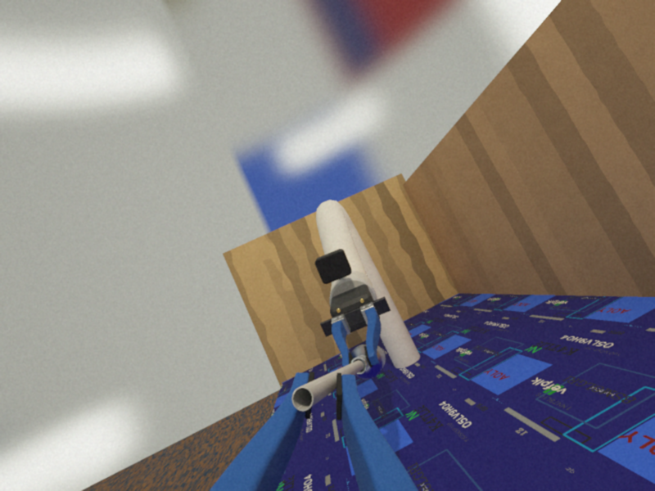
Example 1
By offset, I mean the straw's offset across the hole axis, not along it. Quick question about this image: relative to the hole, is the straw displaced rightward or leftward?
It's displaced rightward.
